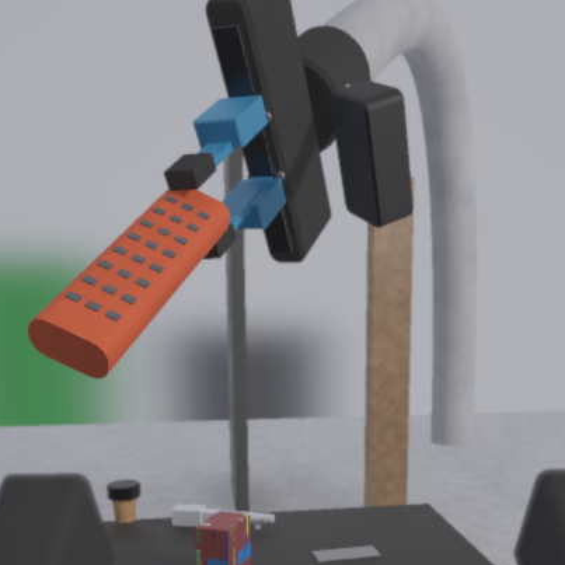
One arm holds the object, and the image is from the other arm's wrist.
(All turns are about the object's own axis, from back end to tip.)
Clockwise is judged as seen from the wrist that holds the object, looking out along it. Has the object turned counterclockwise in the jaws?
yes
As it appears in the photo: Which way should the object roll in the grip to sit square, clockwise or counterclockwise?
counterclockwise
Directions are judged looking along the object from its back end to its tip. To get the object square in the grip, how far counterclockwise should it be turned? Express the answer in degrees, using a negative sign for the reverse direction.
-30.4
